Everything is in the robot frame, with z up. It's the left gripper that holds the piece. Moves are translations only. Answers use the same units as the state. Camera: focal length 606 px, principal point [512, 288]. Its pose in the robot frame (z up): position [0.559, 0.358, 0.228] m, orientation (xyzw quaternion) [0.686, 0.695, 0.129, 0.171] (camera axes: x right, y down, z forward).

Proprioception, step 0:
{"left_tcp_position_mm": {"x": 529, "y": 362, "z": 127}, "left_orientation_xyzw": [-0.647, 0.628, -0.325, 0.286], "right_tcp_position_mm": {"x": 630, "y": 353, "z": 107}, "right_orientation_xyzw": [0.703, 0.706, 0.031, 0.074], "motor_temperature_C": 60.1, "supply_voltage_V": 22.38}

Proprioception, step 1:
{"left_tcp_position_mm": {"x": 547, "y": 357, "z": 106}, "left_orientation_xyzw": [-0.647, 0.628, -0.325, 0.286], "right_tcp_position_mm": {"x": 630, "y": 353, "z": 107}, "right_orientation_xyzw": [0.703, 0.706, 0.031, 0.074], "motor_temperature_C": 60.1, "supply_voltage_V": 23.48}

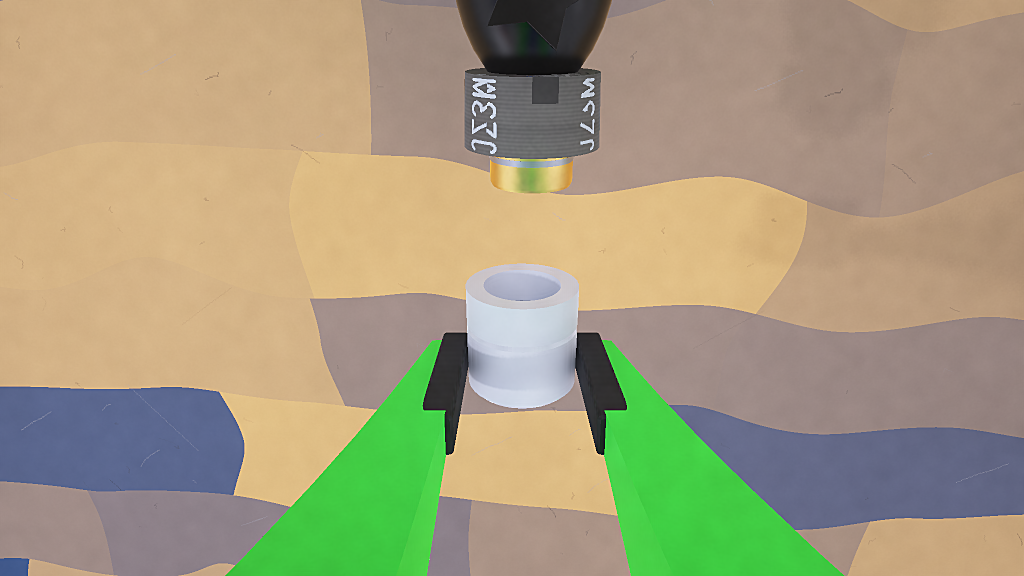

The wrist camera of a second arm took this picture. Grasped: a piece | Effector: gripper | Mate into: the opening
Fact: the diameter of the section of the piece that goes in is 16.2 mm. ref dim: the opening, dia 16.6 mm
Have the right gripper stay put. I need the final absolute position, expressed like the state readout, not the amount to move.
{"x": 630, "y": 353, "z": 107}
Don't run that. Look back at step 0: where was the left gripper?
{"x": 529, "y": 362, "z": 127}
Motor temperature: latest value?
60.1 C
